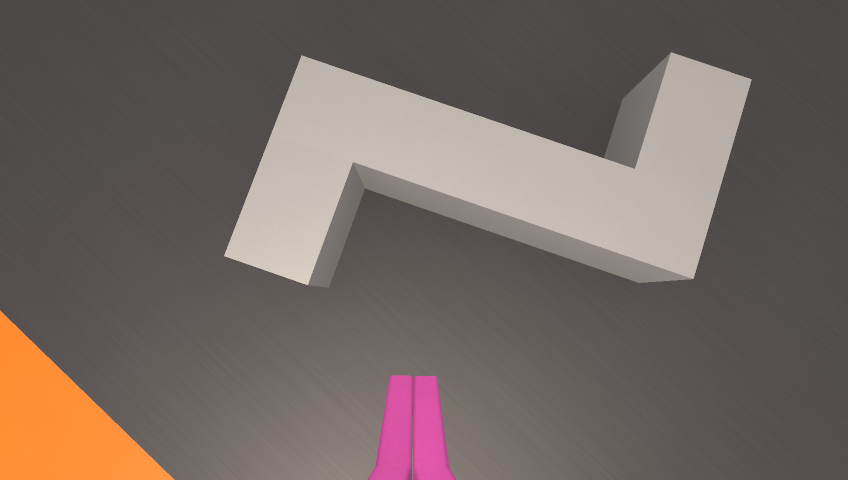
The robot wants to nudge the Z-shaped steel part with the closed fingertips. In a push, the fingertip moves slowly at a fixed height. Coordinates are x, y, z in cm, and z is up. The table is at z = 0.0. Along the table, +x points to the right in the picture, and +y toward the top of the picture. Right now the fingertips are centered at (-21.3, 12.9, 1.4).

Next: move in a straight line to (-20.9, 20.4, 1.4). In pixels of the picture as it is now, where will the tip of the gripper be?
(431, 92)

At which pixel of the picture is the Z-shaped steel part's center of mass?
(485, 179)

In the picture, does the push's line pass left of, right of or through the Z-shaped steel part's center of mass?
Left of it

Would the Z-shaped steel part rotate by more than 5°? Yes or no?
Yes

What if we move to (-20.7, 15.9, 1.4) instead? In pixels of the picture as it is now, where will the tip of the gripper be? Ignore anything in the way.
(439, 267)
